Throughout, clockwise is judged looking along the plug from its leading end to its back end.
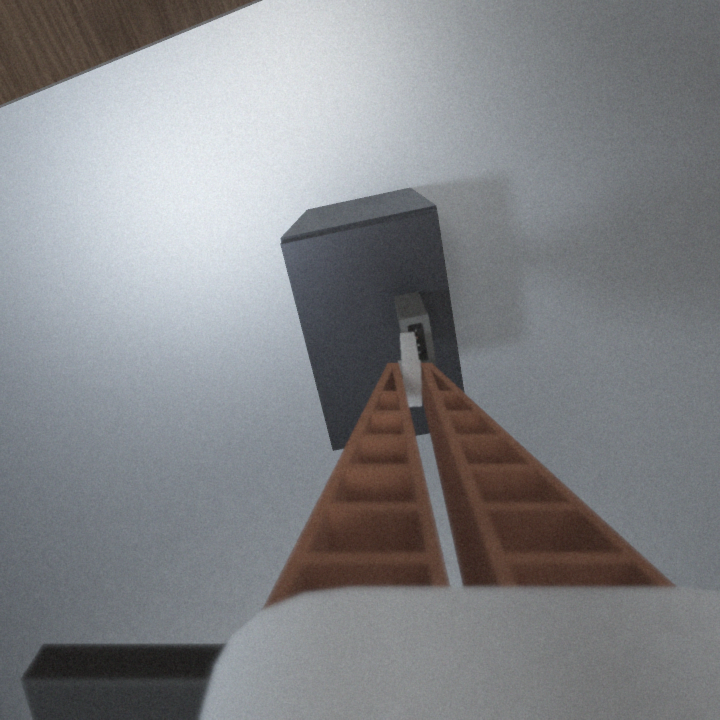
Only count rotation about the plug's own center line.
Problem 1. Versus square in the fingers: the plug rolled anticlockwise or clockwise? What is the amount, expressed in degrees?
clockwise, 5 deg
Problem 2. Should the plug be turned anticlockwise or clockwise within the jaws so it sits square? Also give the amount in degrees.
anticlockwise, 5 deg
